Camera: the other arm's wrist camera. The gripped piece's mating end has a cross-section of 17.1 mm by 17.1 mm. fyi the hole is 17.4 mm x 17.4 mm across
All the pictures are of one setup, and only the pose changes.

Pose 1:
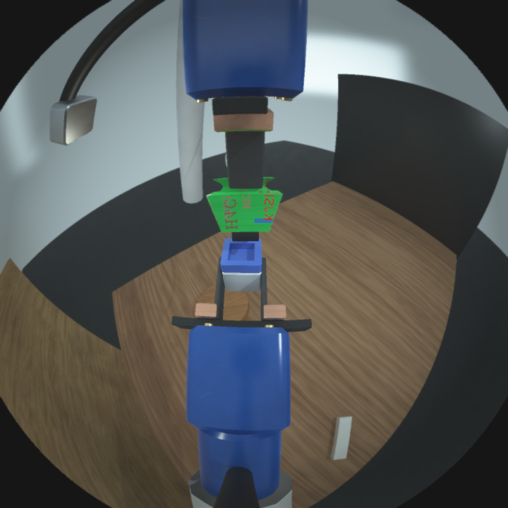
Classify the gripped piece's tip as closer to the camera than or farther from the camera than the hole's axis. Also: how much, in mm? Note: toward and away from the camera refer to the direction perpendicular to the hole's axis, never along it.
4.5 mm farther
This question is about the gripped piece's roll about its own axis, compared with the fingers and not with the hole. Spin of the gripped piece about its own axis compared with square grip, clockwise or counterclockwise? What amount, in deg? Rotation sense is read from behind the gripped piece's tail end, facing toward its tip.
0.3° counterclockwise
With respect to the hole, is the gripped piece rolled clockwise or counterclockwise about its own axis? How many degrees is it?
0.0°
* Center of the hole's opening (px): (241, 250)

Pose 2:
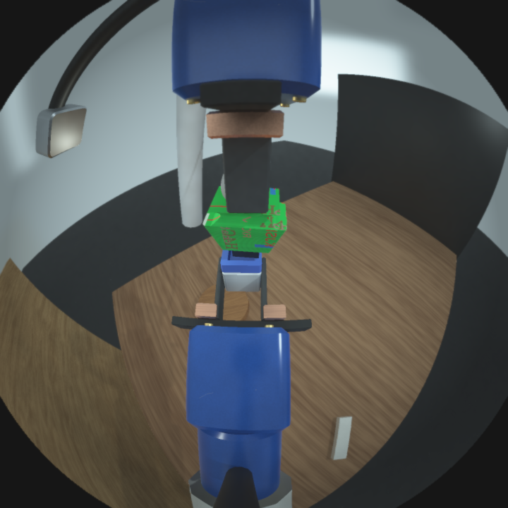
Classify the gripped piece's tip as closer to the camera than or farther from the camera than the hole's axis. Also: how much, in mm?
0.3 mm closer
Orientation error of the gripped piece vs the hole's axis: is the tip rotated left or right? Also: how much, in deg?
0.1° left
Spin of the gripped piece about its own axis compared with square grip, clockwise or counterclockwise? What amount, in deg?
4.3° clockwise
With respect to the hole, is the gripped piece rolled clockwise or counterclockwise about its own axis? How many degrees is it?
4.4° clockwise
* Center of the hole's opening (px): (241, 250)
